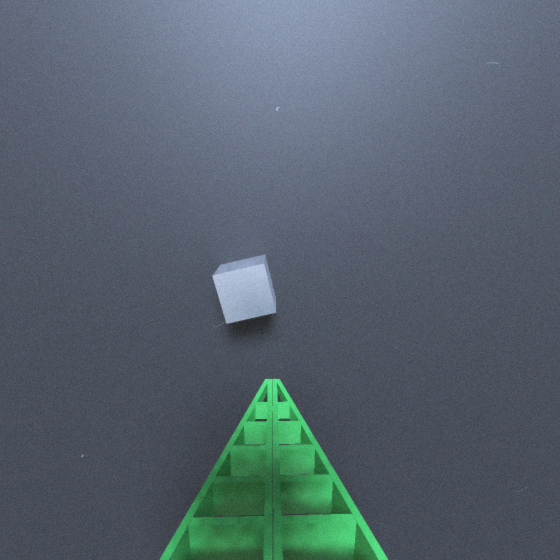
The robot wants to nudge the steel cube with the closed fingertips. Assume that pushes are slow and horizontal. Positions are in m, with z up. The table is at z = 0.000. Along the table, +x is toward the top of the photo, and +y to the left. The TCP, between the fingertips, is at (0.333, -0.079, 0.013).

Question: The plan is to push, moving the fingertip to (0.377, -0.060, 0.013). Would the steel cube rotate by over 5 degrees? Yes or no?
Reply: Yes

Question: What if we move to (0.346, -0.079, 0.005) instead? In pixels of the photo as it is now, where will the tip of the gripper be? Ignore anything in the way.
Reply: (272, 353)

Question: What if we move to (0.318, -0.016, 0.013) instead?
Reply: (147, 412)

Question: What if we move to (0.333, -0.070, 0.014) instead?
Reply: (254, 384)

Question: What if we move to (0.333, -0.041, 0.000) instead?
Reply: (201, 370)

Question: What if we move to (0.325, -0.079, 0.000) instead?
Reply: (272, 383)
